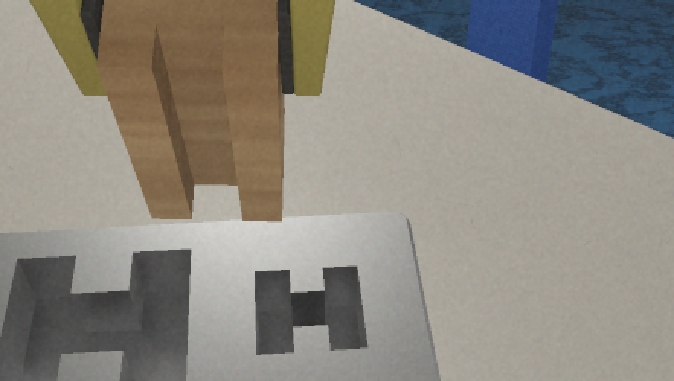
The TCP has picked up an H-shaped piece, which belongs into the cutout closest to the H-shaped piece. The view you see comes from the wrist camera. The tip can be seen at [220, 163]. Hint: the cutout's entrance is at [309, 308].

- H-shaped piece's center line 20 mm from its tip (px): [208, 96]
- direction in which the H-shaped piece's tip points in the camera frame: [-0.04, 0.30, 0.95]
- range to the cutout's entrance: 18.2 cm
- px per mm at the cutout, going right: 4.3
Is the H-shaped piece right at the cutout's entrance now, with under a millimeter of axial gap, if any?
no
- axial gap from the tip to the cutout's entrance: 42.6 mm
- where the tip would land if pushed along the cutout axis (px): [241, 307]
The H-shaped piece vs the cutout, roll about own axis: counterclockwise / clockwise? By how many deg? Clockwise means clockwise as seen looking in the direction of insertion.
4 degrees clockwise
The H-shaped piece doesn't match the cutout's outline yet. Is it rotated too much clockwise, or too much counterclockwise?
It's rotated too much clockwise.
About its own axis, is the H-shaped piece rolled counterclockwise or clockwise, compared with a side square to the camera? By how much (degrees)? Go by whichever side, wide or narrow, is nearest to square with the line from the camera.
11 degrees clockwise
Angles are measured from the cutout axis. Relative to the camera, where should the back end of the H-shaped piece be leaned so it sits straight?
Away from the camera
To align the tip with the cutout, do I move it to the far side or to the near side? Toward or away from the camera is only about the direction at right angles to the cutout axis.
near side
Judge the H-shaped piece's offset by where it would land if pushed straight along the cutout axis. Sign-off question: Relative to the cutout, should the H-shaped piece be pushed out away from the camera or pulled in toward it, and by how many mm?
In toward the camera, 1.9 mm
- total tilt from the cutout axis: 18 degrees
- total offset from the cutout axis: 15.9 mm
